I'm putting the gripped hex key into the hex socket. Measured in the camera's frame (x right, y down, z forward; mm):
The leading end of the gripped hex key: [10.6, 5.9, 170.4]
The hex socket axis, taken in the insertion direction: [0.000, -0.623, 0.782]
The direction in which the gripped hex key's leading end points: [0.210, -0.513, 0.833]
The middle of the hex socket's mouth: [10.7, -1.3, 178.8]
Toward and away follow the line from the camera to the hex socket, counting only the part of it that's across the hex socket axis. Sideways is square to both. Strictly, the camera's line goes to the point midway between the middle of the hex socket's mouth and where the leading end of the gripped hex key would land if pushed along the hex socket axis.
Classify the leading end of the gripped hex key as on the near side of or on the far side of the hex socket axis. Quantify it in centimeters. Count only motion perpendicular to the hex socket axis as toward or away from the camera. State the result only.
far side, 0.04 cm
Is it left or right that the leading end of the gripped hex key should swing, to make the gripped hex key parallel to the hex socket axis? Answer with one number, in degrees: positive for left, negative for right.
11
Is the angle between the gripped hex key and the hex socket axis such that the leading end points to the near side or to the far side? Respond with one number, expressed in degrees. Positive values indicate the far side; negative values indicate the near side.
8
